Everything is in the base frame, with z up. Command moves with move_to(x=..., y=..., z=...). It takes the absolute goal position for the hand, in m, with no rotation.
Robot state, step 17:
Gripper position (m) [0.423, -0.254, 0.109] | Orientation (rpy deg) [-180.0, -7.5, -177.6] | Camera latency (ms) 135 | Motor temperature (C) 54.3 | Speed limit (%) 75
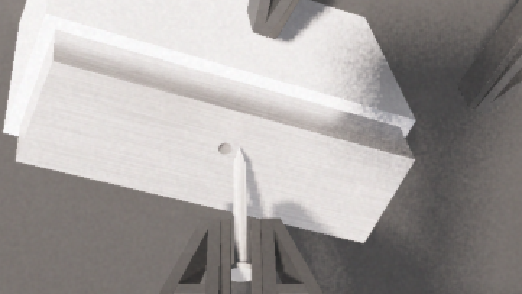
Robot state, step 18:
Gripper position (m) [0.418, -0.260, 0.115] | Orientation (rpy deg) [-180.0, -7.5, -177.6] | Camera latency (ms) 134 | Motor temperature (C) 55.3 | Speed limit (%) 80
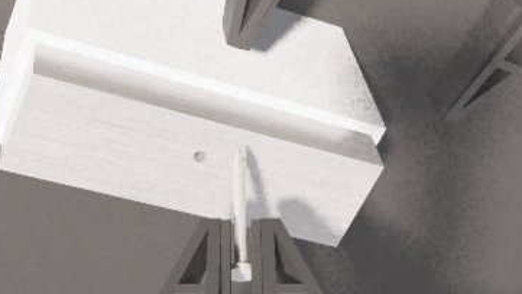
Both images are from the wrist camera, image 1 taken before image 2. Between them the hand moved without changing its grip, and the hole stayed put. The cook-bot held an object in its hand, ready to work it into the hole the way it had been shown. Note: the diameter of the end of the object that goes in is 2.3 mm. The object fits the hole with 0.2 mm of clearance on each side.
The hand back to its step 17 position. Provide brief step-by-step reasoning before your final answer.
Now at [0.418, -0.260, 0.115]
Move by [0.005, 0.006, -0.006]
x: 0.418 + 0.005 = 0.423
y: -0.260 + 0.006 = -0.254
z: 0.115 - 0.006 = 0.109
Final answer: move_to(x=0.423, y=-0.254, z=0.109)
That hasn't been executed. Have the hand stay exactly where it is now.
move_to(x=0.418, y=-0.260, z=0.115)
